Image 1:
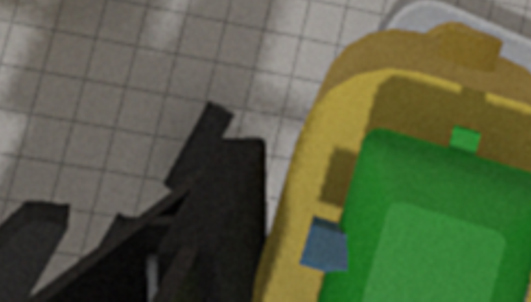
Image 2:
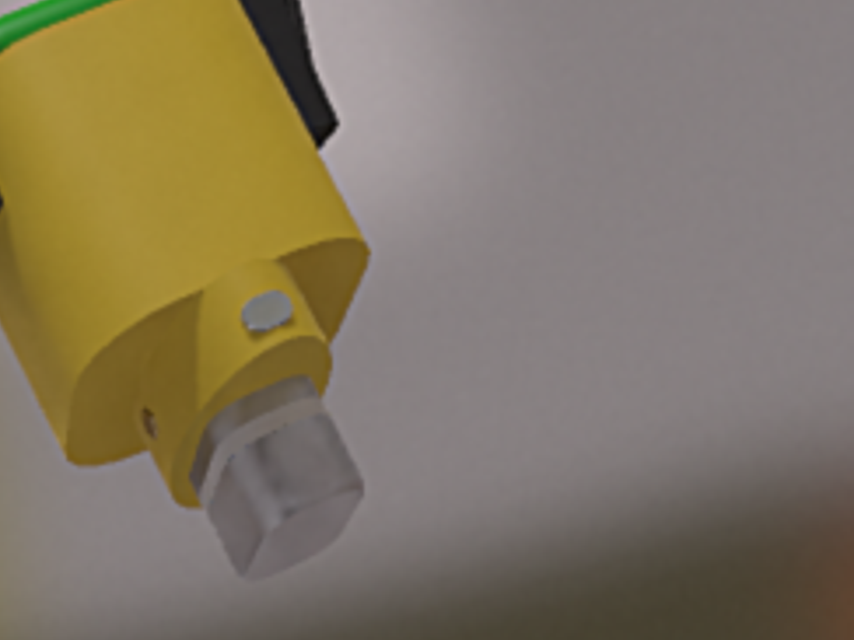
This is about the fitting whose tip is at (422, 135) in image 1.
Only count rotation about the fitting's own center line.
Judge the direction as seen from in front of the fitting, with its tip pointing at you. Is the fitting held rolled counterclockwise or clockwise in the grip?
counterclockwise

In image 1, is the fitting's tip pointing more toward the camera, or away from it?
away
